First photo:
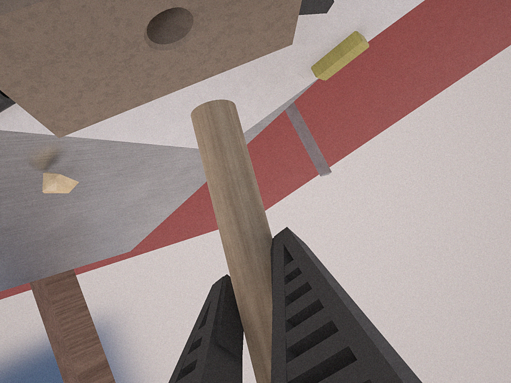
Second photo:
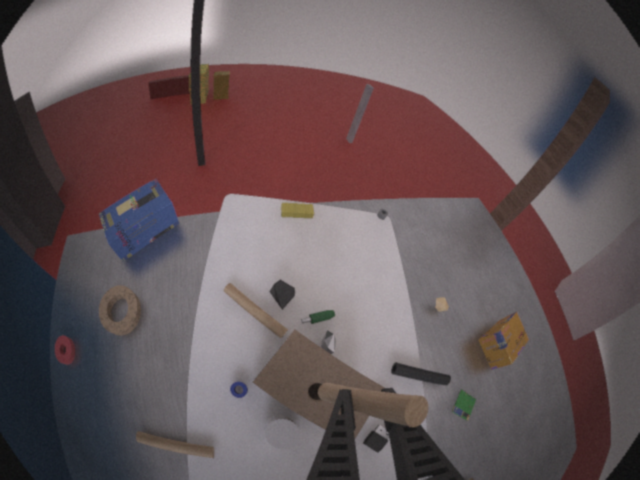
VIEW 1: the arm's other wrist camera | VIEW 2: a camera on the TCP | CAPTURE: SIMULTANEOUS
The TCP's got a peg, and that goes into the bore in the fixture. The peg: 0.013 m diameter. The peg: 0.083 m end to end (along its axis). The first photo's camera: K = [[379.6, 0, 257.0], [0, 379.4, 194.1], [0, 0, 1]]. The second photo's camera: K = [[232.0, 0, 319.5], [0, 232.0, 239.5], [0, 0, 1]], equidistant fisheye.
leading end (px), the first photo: [213, 111]
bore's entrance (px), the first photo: [172, 30]
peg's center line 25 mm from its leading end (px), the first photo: [235, 195]
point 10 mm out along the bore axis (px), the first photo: [185, 57]
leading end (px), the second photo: [327, 391]
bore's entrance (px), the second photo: [317, 391]
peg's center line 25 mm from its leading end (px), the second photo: [344, 396]
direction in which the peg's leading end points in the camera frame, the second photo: [-0.38, 0.45, 0.81]
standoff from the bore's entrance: 28.2 mm
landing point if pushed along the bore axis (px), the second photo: [317, 390]
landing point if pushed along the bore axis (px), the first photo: [174, 31]
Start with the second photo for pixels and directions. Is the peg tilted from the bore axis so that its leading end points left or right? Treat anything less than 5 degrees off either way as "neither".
left
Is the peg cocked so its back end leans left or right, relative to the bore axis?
right
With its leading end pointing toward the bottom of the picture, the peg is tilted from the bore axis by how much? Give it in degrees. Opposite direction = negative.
-6
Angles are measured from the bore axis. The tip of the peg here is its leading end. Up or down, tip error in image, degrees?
Up 6°
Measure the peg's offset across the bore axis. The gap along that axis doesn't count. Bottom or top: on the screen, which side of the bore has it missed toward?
top
